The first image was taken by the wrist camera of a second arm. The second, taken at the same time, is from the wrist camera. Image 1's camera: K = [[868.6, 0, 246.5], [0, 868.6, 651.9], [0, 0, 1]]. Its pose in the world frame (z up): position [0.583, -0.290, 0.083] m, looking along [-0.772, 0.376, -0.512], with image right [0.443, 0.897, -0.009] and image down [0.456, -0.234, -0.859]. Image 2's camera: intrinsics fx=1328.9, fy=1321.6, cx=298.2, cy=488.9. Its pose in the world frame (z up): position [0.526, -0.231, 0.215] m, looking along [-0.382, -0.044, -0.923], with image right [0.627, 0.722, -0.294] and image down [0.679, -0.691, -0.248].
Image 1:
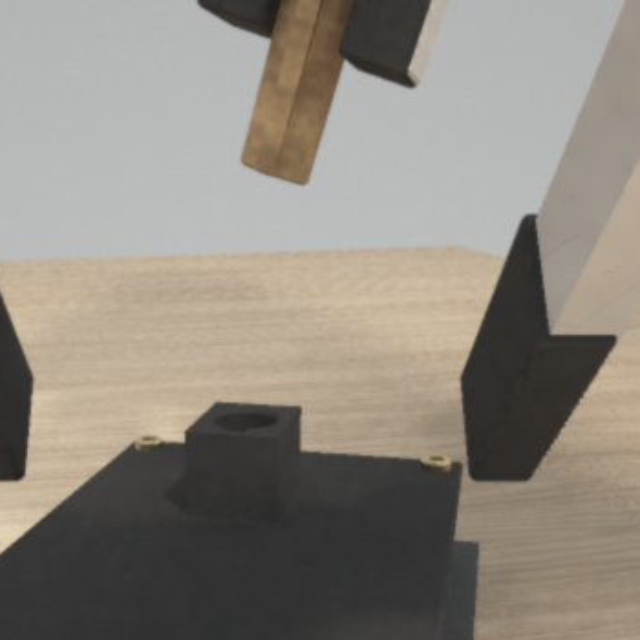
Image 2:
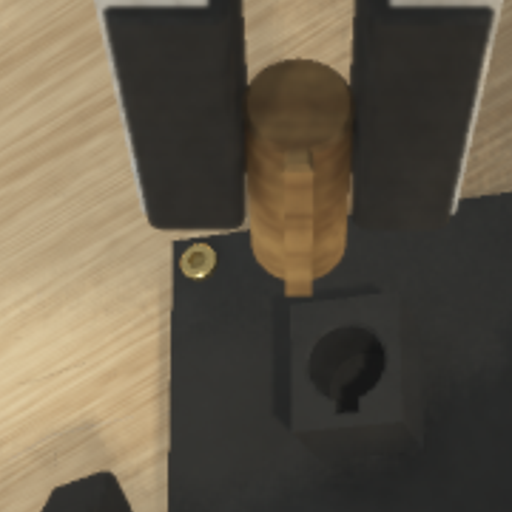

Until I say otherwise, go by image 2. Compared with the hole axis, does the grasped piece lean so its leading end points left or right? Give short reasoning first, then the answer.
Leading end at (298, 241)
20 mm back along its center line: (298, 148)
If it were straight, that would be at (242, 160)
The difference has a component of 54.5 px right
At about 9.28 px/mm, that's 54.5 / 9.28 = 5.9 mm
Its top leans asin(5.9 / 20) = 17° that way, so its leading end points left
Answer: Left

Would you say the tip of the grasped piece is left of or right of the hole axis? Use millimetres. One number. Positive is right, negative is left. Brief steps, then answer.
Leading end at (298, 241), hole at (345, 361)
Gap along the axis ≈ 38.2 mm
Pushed straight in, it lands at (376, 352)
Its miss has a component of 31.5 px right
Scale that way ≈ 6.74 px/mm
Offset = 31.5 / 6.74 = 4.7 mm
Answer: 4.7

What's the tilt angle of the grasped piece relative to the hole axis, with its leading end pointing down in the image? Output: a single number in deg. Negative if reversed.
3

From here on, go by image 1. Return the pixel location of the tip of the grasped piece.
(273, 174)

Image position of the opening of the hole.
(245, 418)

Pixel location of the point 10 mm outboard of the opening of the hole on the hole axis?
(244, 360)

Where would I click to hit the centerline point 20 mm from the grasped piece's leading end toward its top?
(315, 23)

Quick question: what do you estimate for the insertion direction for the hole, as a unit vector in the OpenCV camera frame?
[0.01, 0.86, 0.51]

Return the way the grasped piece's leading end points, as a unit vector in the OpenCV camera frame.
[-0.29, 0.81, 0.52]

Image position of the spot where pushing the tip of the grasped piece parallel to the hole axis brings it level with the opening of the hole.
(271, 418)
